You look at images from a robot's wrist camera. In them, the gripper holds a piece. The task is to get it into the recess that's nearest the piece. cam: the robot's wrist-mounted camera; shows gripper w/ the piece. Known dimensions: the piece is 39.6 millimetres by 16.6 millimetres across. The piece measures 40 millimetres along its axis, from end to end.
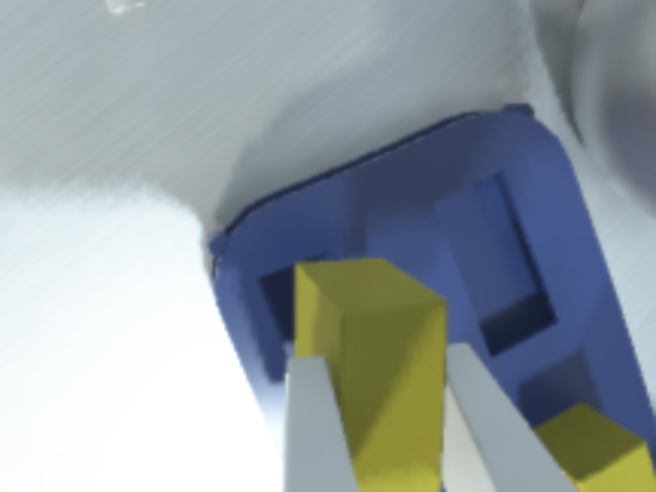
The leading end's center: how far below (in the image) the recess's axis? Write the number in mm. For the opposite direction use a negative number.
-2.8
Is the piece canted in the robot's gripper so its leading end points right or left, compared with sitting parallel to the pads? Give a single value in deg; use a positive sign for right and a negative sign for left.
-3
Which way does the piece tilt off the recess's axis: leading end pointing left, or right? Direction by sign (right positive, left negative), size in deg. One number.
0
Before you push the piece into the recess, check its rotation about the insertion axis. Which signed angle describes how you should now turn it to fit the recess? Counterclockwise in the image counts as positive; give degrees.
+20°
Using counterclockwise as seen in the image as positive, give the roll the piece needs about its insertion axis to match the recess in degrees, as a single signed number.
20
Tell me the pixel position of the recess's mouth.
[328, 345]
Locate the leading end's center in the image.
[337, 354]
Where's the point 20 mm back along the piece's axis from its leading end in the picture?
[362, 386]
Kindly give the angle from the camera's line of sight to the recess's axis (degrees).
21
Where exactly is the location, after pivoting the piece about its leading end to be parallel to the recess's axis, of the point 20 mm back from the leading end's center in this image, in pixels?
[362, 386]
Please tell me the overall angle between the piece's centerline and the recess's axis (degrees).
0
